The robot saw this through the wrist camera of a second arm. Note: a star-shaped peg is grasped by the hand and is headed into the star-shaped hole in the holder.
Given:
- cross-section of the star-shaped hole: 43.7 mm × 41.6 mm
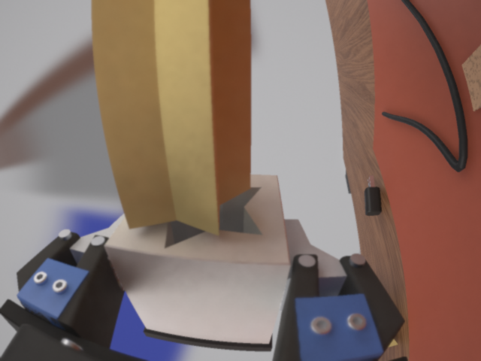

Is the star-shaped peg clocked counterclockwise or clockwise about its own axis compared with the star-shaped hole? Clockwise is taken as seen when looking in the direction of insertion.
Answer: clockwise
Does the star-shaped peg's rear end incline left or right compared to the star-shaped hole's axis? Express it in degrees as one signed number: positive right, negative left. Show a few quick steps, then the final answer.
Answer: Tip at x=186, y=197
50 mm back along its center line: x=171, y=34
If it were straight, that would be at x=175, y=33
The difference has a component of 3.6 px left
At about 3.75 px/mm, that's 3.6 / 3.75 = 1.0 mm
Its rear end leans asin(1.0 / 50) = 1° that way, so its tip points right
Final answer: -1
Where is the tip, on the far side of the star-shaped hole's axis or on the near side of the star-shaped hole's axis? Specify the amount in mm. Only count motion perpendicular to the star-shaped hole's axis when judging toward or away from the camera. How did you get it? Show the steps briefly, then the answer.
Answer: Tip at x=186, y=197, star-shaped hole at x=205, y=204
Gap along the axis ≈ 2.6 mm
Pushed straight in, it lands at x=187, y=204
Its miss has a component of 2.1 px to the far side
Scale that way ≈ 1.67 px/mm
Offset = 2.1 / 1.67 = 1.3 mm
Final answer: 1.3 mm to the far side
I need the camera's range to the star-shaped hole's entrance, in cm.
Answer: 7.8 cm
